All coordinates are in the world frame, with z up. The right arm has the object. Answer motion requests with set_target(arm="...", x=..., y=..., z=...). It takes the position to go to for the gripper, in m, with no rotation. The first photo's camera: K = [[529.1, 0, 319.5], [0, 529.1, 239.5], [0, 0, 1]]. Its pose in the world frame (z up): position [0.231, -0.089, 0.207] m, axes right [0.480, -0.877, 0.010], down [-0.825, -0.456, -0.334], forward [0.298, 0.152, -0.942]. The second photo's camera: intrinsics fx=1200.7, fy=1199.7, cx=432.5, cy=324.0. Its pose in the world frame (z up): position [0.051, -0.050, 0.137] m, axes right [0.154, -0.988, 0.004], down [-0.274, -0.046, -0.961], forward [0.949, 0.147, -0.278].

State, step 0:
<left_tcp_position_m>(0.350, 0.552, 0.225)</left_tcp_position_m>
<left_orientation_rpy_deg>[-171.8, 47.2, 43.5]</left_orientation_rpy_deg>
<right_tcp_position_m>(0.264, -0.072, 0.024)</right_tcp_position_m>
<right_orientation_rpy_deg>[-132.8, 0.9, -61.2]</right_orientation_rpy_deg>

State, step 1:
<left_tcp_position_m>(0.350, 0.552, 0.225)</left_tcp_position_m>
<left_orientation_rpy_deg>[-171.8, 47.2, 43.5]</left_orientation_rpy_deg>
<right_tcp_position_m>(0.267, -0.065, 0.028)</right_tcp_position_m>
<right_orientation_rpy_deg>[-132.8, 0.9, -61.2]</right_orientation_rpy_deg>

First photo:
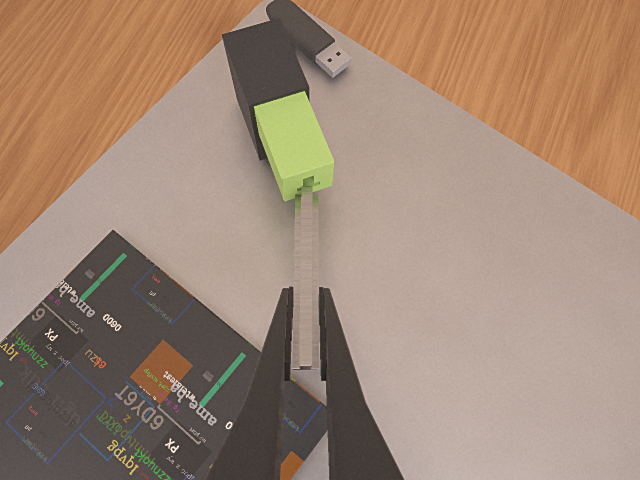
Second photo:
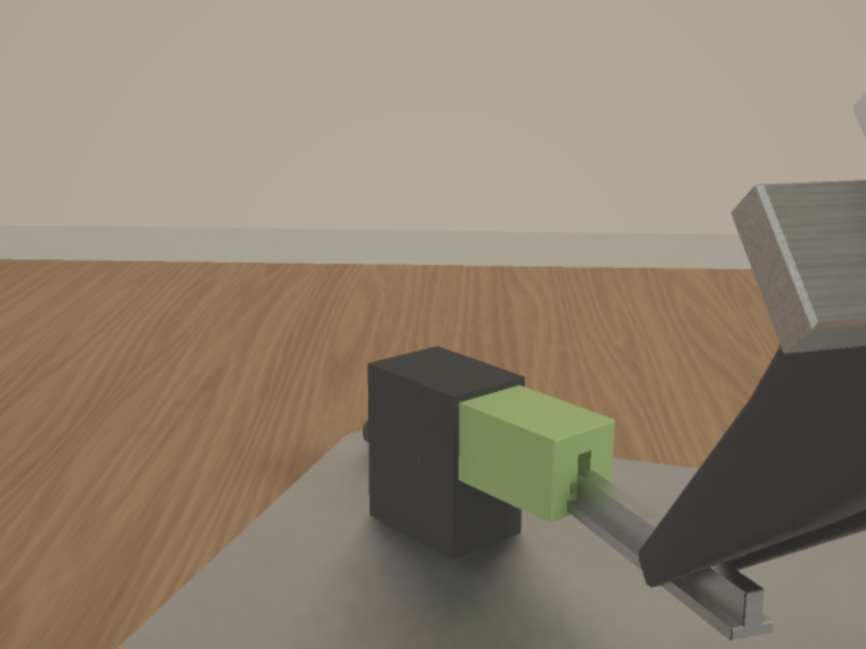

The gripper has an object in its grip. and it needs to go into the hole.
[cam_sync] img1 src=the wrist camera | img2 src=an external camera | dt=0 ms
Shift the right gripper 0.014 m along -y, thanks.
set_target(arm="right", x=0.267, y=-0.079, z=0.028)
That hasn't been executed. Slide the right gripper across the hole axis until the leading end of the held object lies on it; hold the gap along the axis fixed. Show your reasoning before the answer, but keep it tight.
Now at (0.267, -0.065, 0.028)
Move by (0.001, -0.001, 0.004)
x: 0.267 + 0.001 = 0.268
y: -0.065 - 0.001 = -0.066
z: 0.028 + 0.004 = 0.032
Answer: set_target(arm="right", x=0.268, y=-0.066, z=0.032)
